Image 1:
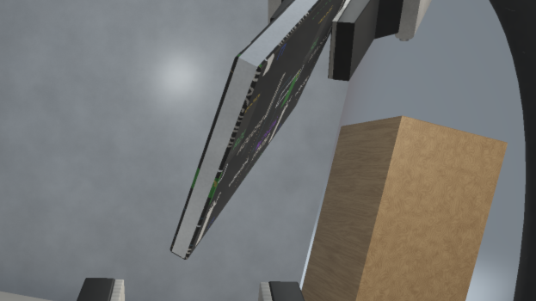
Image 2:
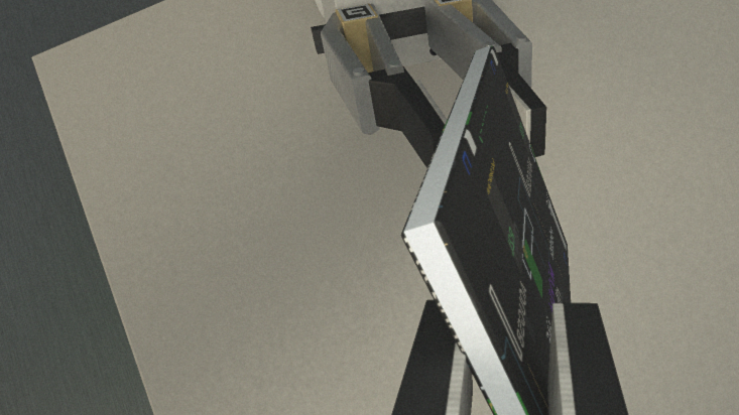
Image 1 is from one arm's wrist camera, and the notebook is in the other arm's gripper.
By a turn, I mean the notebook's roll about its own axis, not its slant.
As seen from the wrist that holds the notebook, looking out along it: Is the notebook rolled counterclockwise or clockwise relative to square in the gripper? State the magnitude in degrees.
counterclockwise, 21 degrees
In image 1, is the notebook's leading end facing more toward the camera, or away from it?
toward
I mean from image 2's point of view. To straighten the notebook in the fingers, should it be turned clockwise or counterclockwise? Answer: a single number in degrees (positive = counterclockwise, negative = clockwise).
-21
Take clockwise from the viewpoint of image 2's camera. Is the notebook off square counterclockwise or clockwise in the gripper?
counterclockwise
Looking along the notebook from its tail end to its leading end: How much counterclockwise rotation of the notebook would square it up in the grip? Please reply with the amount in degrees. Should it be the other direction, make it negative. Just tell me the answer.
-21
